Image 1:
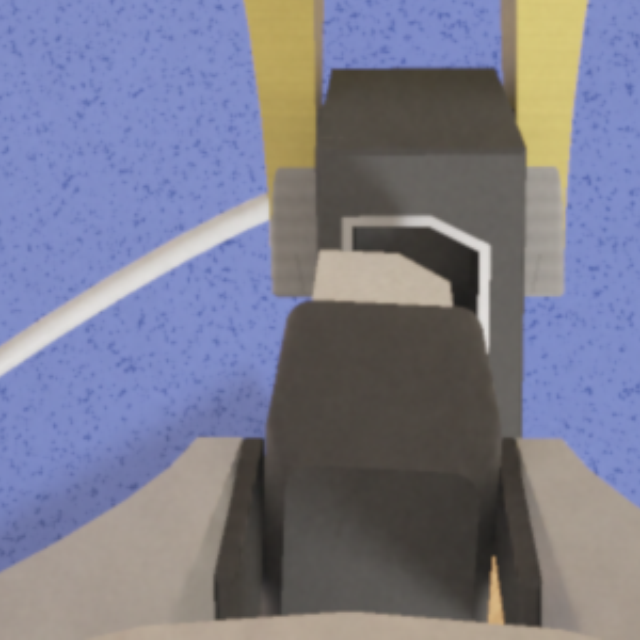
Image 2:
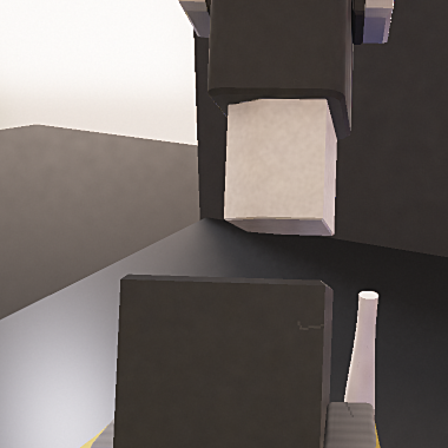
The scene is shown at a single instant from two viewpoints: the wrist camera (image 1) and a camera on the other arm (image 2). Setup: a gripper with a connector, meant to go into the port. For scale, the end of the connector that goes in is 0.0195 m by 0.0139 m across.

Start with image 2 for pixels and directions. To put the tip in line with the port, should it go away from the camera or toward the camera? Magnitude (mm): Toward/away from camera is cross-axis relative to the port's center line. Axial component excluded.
Away, 1 mm
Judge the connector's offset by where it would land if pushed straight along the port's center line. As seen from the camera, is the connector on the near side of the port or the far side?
near
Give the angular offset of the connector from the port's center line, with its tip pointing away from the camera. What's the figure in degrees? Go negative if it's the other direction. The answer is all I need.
0.0
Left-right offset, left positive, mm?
-4 mm
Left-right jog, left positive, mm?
4 mm
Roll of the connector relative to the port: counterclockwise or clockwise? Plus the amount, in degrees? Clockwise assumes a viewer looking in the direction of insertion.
Clockwise, 3.2°
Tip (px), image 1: (381, 337)
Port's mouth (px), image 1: (416, 308)
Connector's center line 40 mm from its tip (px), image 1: (378, 570)
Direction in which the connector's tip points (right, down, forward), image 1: [0.04, -0.22, 0.97]
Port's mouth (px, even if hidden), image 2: (253, 281)
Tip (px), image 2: (282, 227)
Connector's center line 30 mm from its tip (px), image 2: (289, 28)
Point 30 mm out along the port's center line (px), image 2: (261, 81)
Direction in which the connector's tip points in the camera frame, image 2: [-0.03, 1.00, -0.03]
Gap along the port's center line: 8 mm
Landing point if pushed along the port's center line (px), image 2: (280, 282)
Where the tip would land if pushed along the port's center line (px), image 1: (381, 305)
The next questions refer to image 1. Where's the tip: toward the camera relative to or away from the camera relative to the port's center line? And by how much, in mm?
0 mm
